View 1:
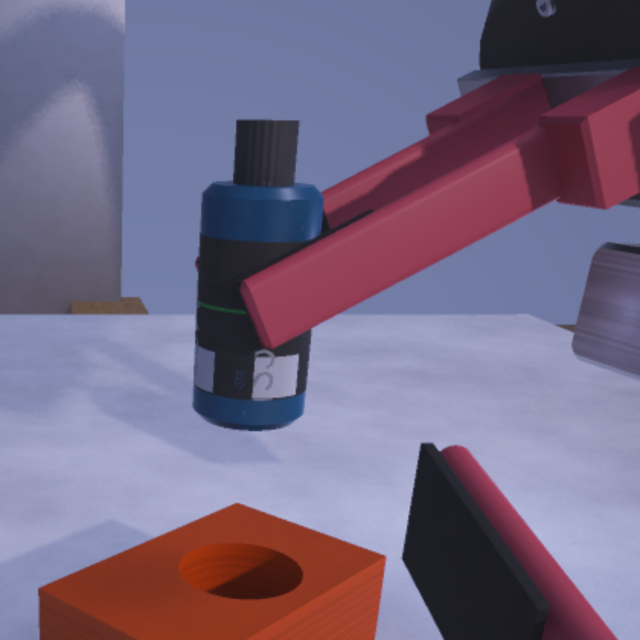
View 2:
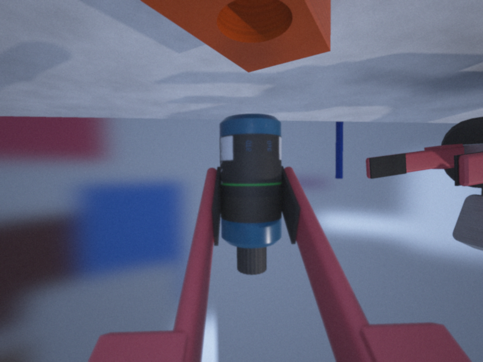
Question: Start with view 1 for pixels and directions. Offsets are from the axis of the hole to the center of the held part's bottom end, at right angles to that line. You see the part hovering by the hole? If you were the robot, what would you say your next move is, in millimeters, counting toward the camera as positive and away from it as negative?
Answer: +2 mm
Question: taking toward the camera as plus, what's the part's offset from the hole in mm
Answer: -2 mm
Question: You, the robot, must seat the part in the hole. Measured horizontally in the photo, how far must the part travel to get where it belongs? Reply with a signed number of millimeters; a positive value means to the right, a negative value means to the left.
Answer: +1 mm
